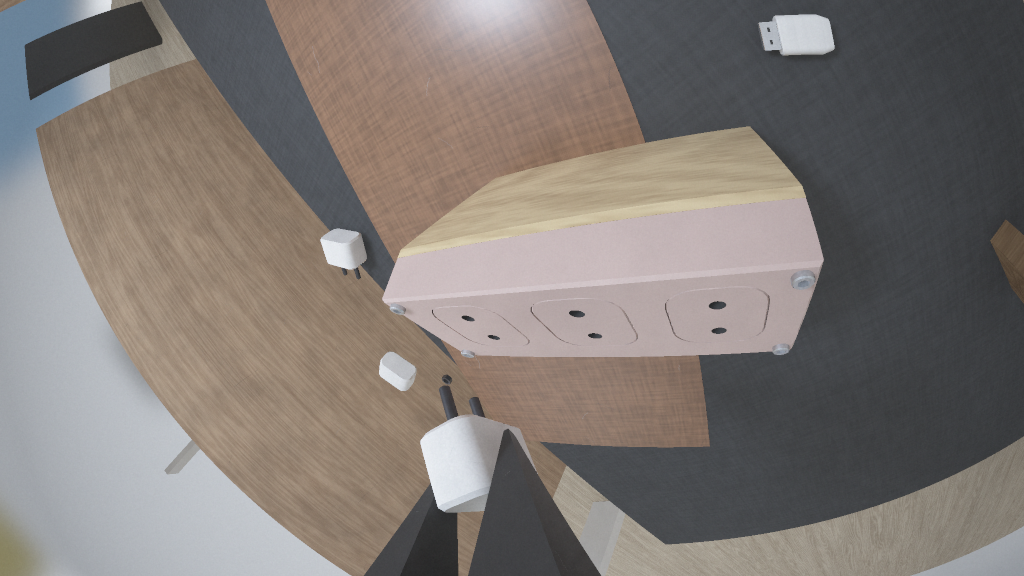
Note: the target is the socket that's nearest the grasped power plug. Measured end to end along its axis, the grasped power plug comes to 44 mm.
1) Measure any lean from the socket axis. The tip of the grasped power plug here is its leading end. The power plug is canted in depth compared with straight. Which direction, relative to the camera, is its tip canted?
Away from the camera
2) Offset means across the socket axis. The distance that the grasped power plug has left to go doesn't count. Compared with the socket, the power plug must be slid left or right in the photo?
Right
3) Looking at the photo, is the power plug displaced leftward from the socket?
Yes
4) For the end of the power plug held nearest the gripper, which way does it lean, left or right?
right
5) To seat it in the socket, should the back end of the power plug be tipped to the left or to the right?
left
